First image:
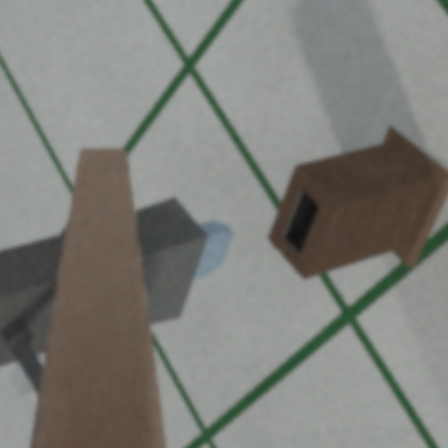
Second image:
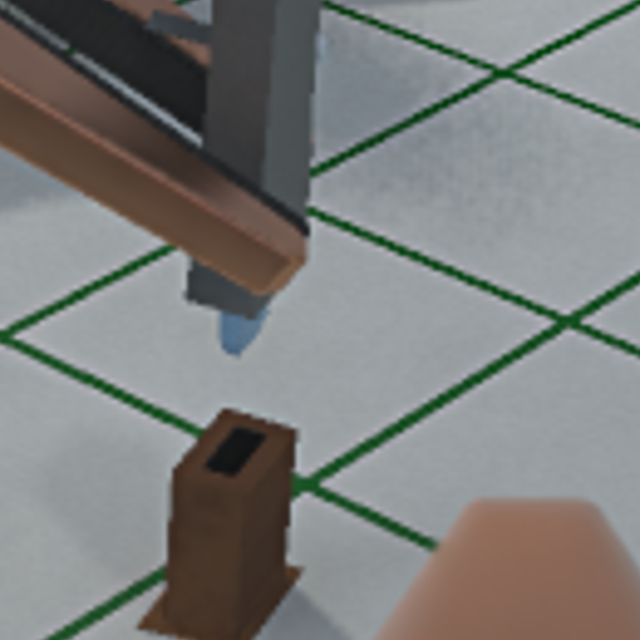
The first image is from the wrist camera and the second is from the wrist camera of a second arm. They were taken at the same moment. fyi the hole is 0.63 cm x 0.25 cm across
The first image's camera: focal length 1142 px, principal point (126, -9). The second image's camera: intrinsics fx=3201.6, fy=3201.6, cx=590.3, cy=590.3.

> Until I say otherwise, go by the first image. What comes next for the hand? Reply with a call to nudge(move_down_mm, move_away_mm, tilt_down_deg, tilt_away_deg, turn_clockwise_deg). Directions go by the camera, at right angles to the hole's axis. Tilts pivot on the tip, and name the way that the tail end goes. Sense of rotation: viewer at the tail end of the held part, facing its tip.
nudge(0.0, 0.1, 0, 0, 0)

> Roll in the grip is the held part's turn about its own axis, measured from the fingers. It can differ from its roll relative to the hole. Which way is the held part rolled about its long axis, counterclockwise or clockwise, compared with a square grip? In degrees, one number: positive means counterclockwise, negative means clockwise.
-21
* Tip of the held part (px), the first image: (224, 244)
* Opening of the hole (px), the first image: (300, 222)
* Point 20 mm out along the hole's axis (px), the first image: (135, 269)
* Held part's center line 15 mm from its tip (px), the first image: (90, 282)
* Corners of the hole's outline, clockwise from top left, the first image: (302, 189), (318, 206), (299, 254), (283, 237)
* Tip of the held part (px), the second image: (242, 342)
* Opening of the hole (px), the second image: (235, 450)
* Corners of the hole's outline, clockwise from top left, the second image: (236, 425), (267, 434), (233, 476), (203, 467)
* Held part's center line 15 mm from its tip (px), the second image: (255, 165)
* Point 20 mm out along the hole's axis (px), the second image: (252, 223)
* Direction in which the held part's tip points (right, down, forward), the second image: [-0.13, 0.80, 0.59]
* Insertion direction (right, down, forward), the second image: [-0.13, 0.80, 0.59]
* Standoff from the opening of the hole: 1.0 cm
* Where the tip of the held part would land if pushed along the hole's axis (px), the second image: (234, 450)
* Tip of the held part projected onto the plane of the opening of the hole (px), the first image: (301, 222)

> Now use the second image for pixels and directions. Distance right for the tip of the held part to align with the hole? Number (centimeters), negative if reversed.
0.0

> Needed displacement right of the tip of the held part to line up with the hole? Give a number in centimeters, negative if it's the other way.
0.0
